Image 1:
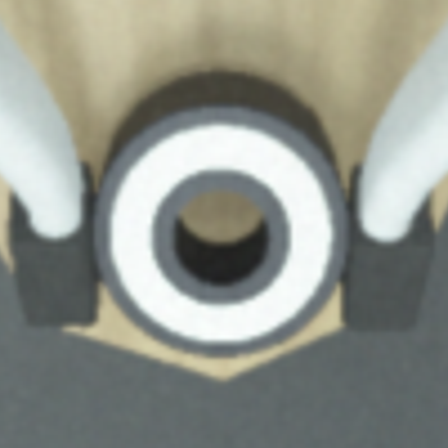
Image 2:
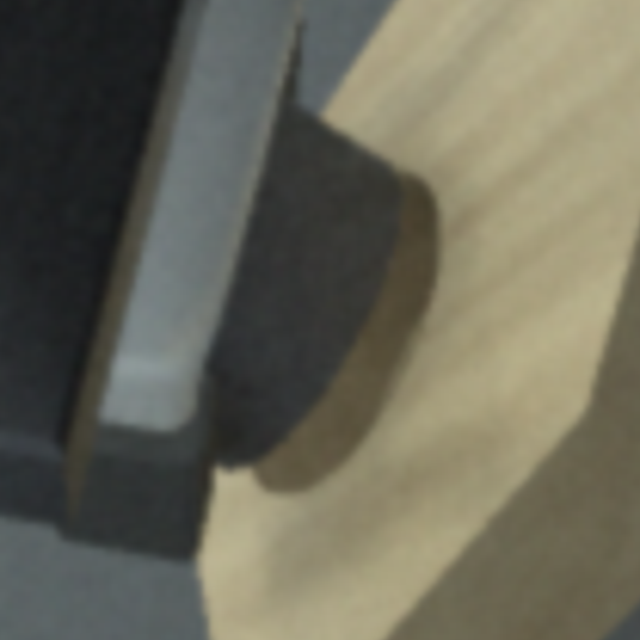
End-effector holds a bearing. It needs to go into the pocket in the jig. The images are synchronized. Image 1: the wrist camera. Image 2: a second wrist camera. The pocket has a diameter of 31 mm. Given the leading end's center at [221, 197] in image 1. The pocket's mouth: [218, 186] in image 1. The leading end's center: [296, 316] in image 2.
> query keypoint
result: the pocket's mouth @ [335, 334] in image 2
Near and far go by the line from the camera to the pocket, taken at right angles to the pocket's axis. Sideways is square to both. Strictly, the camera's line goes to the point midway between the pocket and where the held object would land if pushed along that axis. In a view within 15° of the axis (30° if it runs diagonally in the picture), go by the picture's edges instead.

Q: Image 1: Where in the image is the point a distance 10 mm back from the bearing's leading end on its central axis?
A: [221, 224]
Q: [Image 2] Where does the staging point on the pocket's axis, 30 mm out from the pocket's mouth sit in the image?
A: [42, 199]
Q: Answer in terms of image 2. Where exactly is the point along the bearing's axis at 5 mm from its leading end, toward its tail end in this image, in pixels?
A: [250, 290]
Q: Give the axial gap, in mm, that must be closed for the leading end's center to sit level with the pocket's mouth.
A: 4 mm
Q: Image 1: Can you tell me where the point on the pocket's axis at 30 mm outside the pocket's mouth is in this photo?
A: [243, 273]
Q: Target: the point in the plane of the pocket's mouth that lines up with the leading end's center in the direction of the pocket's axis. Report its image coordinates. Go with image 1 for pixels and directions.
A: [218, 186]
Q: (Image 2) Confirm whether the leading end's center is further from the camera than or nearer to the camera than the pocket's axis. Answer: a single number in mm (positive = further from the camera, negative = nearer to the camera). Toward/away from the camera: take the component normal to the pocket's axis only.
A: 0
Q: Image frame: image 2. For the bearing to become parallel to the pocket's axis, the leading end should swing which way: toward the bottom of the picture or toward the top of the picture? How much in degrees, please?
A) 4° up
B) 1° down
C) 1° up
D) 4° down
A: A
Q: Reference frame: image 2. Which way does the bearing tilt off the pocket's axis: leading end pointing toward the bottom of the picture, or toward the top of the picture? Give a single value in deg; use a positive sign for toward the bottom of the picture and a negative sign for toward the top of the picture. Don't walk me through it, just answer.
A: 4
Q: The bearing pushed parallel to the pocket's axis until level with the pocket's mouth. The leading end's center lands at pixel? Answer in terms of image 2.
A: [335, 334]
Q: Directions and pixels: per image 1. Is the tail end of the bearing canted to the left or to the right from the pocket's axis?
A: left
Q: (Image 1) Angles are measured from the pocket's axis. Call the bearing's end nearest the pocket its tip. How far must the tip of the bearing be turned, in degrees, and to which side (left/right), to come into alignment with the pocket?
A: 6 degrees, left
